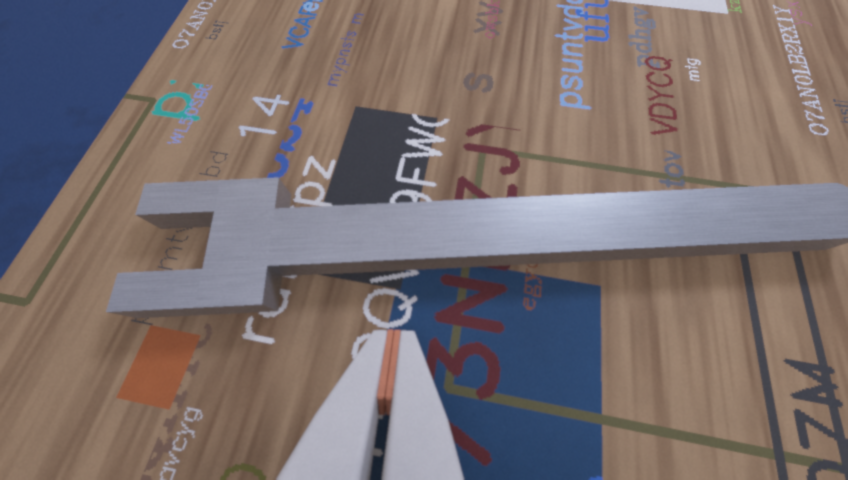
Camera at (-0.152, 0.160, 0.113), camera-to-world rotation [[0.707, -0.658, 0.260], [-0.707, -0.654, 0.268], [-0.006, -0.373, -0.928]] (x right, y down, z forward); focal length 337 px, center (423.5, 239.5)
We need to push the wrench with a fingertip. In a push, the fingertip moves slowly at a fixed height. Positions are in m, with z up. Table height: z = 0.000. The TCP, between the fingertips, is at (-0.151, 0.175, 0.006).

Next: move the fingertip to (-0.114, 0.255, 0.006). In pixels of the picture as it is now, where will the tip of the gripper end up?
(325, 121)

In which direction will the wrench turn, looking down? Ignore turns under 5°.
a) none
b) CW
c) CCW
b

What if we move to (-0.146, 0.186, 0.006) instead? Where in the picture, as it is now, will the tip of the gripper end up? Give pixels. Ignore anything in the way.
(384, 299)
